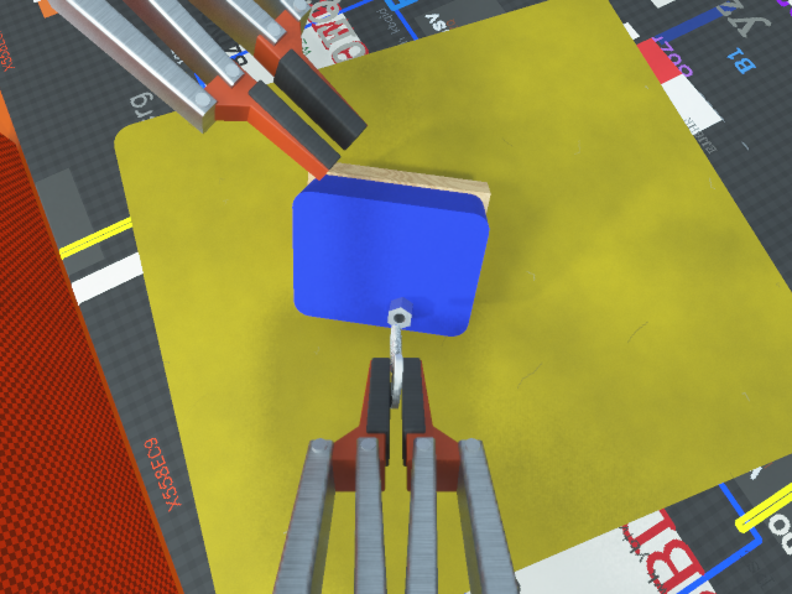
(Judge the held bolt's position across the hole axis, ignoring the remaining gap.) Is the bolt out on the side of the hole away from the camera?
No
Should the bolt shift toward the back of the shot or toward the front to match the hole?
Toward the back
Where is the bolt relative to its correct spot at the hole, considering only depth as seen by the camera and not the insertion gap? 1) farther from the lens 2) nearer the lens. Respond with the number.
2
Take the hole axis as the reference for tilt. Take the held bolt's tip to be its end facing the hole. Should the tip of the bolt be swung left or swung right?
It should be swung right.
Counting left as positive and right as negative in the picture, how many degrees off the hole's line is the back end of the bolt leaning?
-6°
